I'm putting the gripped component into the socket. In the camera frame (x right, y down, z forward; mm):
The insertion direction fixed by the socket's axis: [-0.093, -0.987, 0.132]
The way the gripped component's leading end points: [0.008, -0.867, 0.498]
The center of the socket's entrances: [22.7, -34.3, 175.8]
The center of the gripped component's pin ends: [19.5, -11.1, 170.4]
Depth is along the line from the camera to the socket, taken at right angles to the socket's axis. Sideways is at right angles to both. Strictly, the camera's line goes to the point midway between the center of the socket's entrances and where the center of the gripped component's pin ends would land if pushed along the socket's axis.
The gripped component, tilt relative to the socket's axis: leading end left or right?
right

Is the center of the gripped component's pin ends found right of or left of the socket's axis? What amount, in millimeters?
left, 5.0 mm

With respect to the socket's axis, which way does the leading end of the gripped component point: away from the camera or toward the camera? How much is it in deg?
away, 23 degrees
